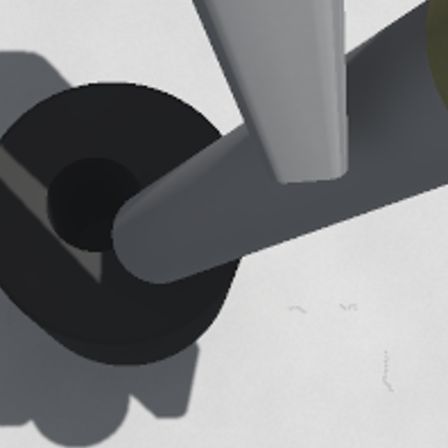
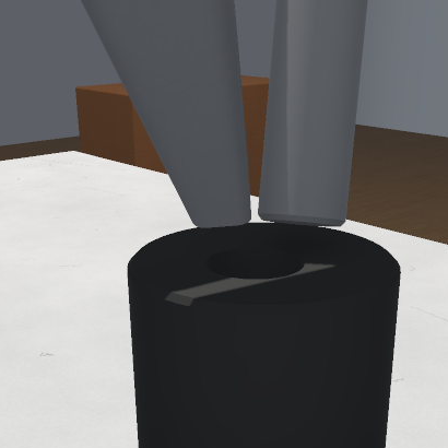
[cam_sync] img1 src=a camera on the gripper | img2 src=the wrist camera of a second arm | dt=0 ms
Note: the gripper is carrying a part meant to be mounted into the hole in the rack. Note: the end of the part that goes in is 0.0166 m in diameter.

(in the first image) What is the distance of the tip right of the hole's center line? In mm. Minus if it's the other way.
11
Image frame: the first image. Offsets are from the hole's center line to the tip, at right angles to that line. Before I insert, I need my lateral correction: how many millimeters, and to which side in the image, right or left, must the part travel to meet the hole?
11 mm, left
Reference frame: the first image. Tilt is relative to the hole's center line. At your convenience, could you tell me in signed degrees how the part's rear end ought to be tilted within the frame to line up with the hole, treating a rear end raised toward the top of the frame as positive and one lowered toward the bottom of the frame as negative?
+2°
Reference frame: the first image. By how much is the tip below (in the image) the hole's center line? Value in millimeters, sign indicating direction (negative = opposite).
7
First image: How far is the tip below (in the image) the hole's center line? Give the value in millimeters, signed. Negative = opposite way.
7
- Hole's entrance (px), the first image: [95, 204]
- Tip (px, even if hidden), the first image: [156, 237]
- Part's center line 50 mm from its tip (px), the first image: [268, 181]
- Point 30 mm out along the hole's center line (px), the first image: [81, 159]
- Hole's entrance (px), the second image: [254, 262]
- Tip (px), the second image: [301, 223]
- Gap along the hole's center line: 5 mm
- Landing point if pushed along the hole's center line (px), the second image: [300, 246]
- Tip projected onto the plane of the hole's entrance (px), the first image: [156, 242]
